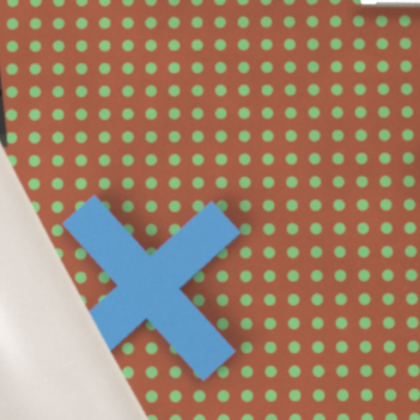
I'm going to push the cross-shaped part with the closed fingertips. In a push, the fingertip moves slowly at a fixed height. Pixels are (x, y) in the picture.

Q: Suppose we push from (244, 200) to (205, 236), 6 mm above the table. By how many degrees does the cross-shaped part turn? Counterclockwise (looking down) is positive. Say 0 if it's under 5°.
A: 0
